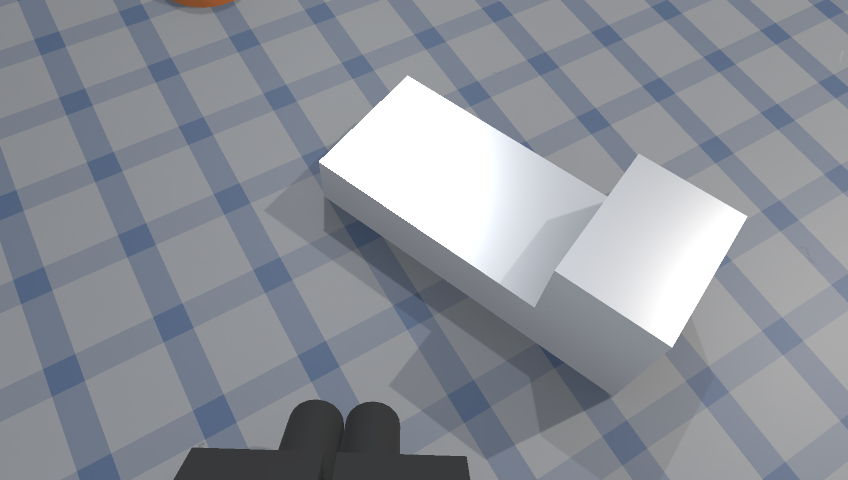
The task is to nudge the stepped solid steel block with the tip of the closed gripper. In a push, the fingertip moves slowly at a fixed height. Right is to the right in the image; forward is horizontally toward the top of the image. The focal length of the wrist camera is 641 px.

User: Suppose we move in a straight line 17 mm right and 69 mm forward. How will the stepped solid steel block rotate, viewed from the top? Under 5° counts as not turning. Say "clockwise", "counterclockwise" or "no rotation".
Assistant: clockwise

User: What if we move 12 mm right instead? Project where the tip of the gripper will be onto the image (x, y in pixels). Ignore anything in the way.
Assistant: (401, 424)

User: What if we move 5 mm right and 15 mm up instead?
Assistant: (366, 406)
